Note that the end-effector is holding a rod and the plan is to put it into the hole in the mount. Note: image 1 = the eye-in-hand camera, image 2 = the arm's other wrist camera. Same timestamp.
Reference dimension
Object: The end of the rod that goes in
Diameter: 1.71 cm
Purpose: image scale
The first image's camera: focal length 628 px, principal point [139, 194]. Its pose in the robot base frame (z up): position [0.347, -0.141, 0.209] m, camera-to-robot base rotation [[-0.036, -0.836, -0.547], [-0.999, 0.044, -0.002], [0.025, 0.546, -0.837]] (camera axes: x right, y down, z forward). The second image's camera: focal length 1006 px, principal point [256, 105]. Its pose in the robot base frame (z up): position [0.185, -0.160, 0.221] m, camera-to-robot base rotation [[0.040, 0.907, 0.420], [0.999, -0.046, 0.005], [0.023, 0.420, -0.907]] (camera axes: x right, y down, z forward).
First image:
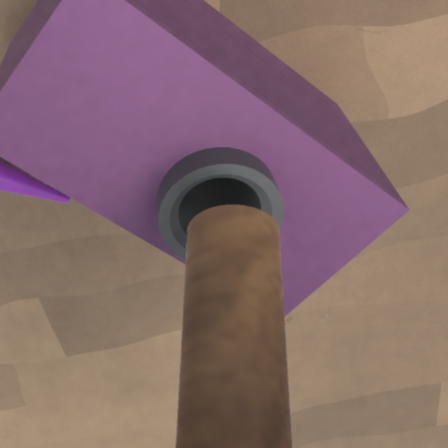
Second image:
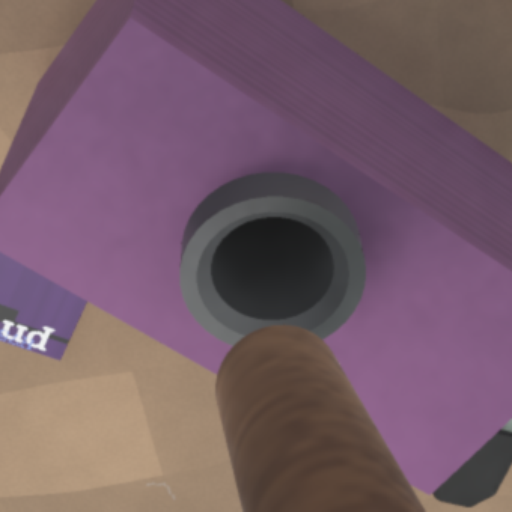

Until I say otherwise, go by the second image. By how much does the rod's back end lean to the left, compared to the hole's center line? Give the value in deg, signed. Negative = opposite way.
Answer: -8

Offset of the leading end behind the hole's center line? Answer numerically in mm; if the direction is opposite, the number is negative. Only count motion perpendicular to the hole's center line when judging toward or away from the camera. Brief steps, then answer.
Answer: The second image: leading end at [278, 386], hole at [273, 277]
The first image: leading end at [232, 232], hole at [220, 218]
Let g be the gap along the axis, d the offset away from the second image's camera, and s the offset to the right in the second image
s ≈ -0.2 mm
In the second image it looks 14.4 mm out along the axis: 0.57 g + 0.82 d = 14.4
In the first image it looks 3.2 mm out along the axis: 0.59 g - 0.79 d - 0.16 s = 3.2
Solving: g = 15.0 mm, d = 7.2 mm
Answer: 7.2

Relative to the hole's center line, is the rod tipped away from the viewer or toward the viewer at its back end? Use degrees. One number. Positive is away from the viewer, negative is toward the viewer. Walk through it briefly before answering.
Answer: If it were straight, the rod would be seen about 41° from end-on
It's seen about 24° from end-on
Its back end leans 41 - 24 = 17° toward the viewer, so its leading end points away from the viewer
Answer: -17
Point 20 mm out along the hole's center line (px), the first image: [235, 279]
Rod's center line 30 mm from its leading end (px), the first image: [233, 386]
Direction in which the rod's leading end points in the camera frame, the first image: [0.09, -0.77, 0.63]
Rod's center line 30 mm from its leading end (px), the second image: [324, 499]
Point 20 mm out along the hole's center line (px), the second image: [279, 368]
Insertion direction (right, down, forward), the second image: [-0.02, -0.42, 0.91]
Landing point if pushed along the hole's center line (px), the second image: [274, 318]
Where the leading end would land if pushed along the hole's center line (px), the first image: [222, 190]
